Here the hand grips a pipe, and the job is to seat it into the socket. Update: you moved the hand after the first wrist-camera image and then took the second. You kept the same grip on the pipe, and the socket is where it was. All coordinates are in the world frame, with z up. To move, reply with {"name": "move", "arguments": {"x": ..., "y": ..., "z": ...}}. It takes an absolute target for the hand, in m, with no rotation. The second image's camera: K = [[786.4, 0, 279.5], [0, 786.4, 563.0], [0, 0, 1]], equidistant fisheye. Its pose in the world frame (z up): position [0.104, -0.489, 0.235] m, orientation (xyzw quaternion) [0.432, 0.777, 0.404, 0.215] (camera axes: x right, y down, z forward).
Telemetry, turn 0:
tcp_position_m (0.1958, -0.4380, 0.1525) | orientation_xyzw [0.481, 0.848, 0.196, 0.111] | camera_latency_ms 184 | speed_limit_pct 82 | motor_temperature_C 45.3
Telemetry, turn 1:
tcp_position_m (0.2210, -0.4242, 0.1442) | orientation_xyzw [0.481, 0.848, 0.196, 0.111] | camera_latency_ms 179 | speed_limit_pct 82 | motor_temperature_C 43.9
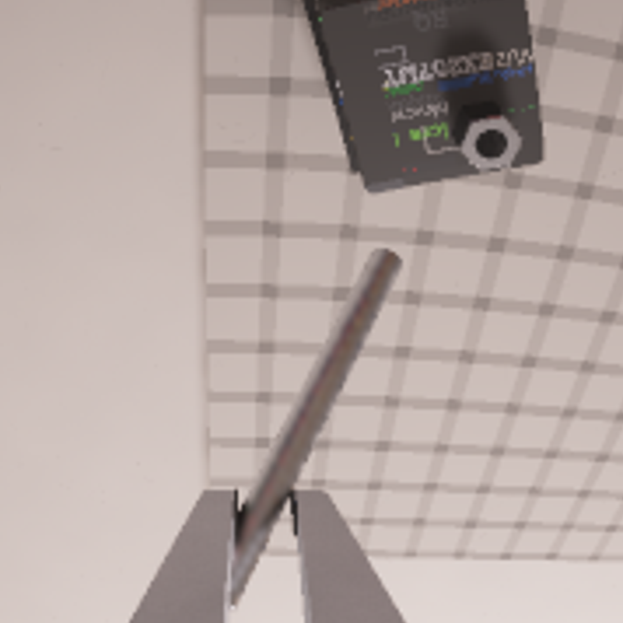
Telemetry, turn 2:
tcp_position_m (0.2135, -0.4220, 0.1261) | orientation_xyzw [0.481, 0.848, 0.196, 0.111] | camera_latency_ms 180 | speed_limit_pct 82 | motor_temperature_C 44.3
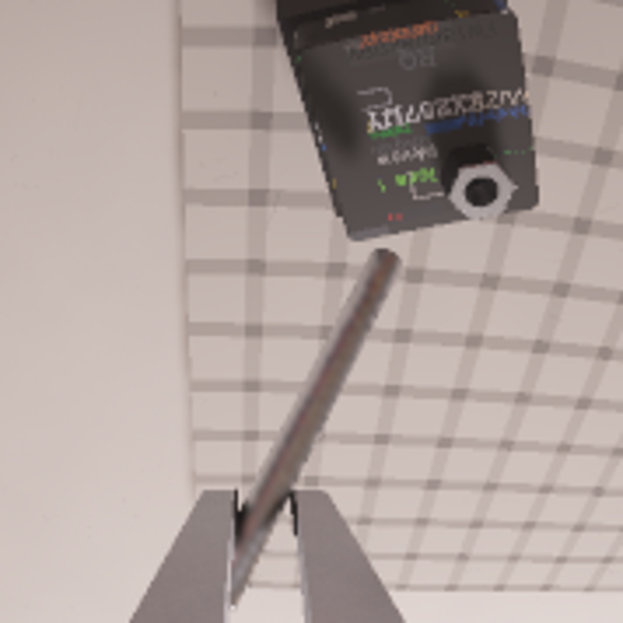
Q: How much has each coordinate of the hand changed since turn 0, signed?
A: (0.0177, 0.0160, -0.0264)

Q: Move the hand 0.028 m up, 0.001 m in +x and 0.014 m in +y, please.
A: {"name": "move", "arguments": {"x": 0.2145, "y": -0.4080, "z": 0.1541}}
